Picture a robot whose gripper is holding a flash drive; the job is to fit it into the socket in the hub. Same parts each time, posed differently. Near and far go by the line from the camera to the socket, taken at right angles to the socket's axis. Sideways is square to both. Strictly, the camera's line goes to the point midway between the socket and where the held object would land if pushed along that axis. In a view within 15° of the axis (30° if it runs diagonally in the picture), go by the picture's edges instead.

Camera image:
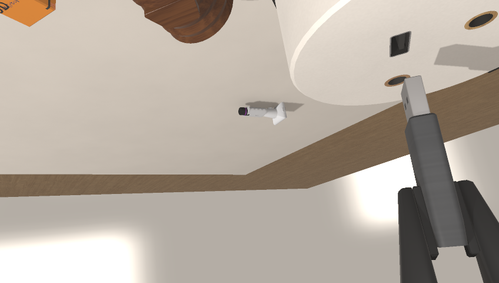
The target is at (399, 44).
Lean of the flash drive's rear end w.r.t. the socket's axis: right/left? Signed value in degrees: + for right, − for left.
-3
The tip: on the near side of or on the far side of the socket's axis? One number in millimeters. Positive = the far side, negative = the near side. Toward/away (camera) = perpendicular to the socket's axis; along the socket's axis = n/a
5
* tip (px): (410, 84)
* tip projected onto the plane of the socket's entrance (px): (400, 51)
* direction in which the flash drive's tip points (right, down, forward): [-0.09, -0.95, 0.29]

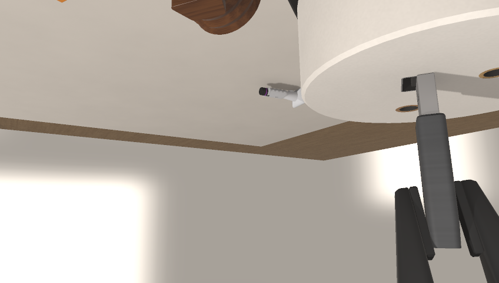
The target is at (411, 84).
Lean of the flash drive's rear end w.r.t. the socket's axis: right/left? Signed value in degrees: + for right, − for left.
0
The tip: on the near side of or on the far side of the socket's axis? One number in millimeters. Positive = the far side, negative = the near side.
-2
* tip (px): (424, 80)
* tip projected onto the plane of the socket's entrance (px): (424, 80)
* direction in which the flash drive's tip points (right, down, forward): [-0.02, -0.98, 0.21]

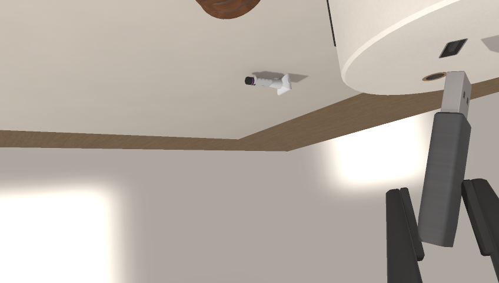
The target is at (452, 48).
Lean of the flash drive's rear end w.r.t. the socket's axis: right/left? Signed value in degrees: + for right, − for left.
-18
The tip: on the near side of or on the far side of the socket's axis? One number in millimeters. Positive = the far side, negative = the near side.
-11
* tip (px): (459, 78)
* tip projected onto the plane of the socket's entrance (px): (449, 37)
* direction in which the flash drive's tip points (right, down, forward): [0.21, -0.97, 0.12]

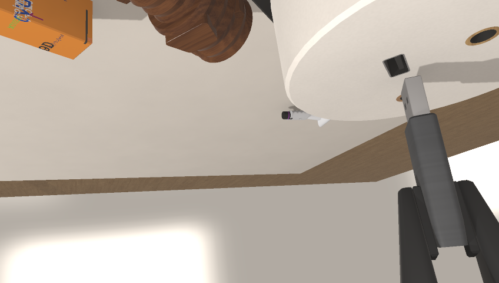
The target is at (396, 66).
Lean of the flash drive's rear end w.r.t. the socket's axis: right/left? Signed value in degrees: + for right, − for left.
-3
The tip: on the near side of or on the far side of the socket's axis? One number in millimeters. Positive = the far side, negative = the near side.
8
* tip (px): (410, 84)
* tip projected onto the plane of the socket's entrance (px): (407, 74)
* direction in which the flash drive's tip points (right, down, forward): [-0.09, -0.95, 0.29]

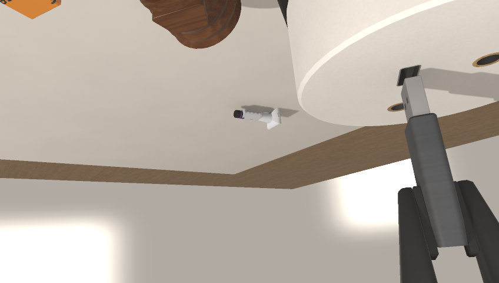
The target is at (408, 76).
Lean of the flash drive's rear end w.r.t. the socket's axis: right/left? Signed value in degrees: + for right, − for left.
0
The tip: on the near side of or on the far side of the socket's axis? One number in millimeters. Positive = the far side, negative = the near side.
0
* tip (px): (410, 84)
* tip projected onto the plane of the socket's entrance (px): (408, 76)
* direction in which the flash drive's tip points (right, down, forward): [-0.09, -0.95, 0.29]

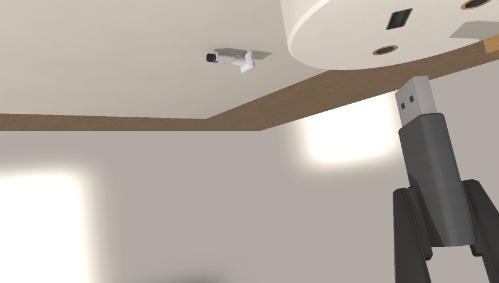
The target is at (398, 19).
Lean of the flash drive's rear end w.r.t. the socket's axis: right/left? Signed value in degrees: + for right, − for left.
2
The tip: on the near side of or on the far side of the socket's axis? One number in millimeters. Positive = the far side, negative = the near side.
1
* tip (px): (410, 84)
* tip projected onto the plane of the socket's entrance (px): (397, 21)
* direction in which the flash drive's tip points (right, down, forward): [-0.09, -0.95, 0.29]

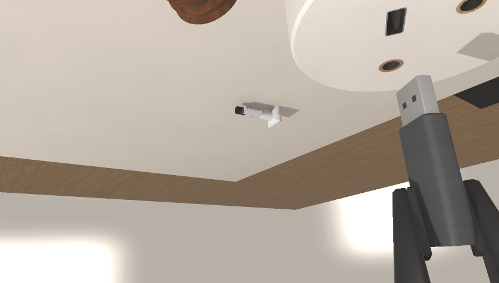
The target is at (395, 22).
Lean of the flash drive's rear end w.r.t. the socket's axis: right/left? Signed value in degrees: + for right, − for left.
-1
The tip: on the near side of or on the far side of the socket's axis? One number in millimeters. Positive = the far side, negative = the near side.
2
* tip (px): (412, 84)
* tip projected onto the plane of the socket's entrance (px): (397, 25)
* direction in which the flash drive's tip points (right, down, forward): [-0.07, -0.95, 0.29]

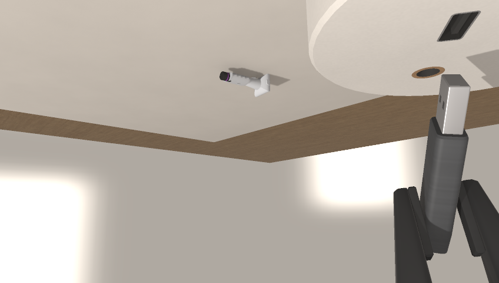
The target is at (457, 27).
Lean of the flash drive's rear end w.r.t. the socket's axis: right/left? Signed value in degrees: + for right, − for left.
-14
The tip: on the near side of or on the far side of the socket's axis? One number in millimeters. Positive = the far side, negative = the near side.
6
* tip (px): (455, 79)
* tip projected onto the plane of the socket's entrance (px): (449, 39)
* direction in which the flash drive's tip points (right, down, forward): [-0.07, -0.92, -0.39]
